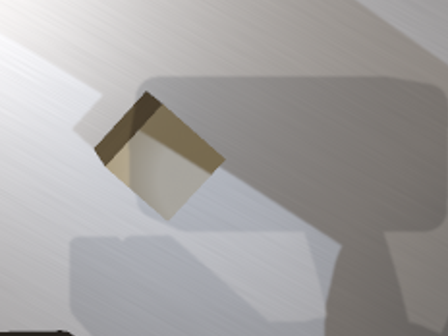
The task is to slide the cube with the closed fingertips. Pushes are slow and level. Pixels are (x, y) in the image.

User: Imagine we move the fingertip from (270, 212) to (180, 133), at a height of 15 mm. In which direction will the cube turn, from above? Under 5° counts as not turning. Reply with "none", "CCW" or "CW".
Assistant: CCW
